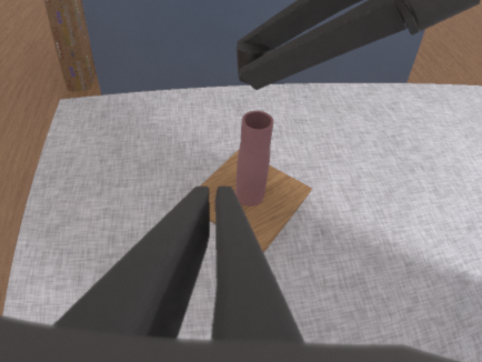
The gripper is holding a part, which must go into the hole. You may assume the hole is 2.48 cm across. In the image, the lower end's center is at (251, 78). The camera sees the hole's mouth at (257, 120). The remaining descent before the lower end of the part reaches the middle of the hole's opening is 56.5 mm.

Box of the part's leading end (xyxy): [238, 73, 264, 84]
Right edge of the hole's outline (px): (271, 121)
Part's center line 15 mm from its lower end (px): (252, 61)
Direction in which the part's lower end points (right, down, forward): [-0.03, 0.82, 0.58]
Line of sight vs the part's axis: 67°
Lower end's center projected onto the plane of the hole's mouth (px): (247, 131)
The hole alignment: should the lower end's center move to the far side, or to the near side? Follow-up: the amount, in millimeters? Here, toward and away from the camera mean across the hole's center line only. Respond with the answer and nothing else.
17 mm to the far side
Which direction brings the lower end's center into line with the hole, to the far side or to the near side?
Far side
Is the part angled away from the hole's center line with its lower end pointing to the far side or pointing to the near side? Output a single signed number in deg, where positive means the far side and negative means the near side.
-10
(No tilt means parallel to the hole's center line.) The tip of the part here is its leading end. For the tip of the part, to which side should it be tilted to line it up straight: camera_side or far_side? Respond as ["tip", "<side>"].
["tip", "far_side"]
